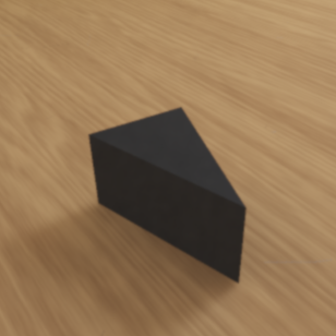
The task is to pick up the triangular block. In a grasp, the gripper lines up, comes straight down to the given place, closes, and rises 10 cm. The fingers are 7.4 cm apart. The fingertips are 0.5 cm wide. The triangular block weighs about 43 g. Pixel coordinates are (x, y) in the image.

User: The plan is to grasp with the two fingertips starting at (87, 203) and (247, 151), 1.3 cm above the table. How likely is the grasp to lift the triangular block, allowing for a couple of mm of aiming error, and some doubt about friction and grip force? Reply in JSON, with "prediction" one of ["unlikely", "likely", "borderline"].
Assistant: {"prediction": "likely"}
